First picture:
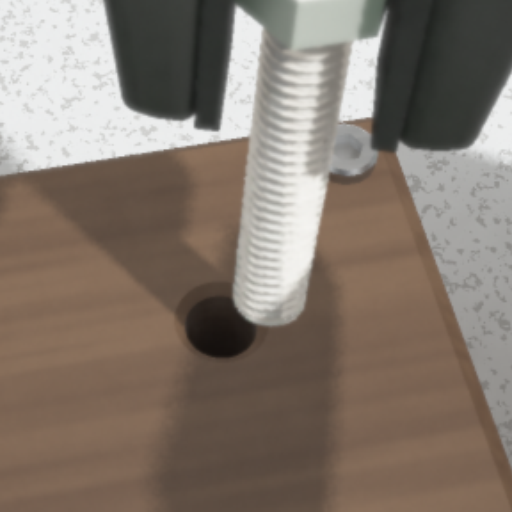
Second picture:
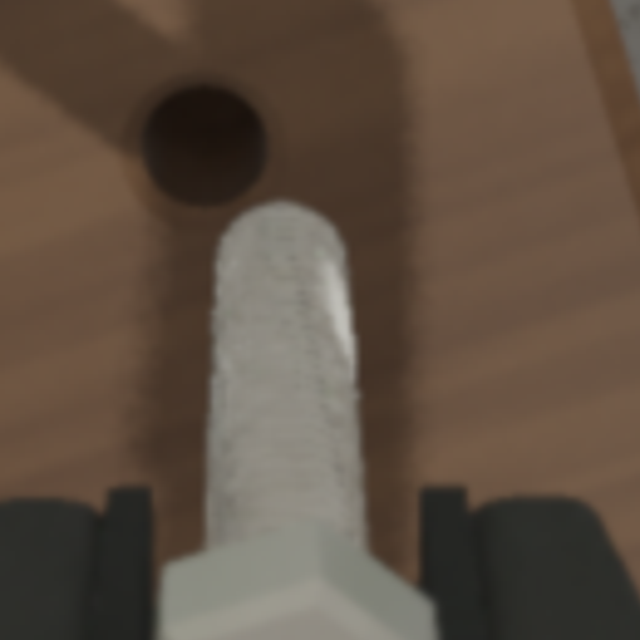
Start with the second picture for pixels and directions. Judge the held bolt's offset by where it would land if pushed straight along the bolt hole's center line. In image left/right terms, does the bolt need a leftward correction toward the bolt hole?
Yes

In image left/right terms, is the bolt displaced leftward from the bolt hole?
No

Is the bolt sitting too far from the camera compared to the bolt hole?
Yes

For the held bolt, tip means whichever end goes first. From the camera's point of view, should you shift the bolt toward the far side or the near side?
The near side

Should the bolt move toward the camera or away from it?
toward
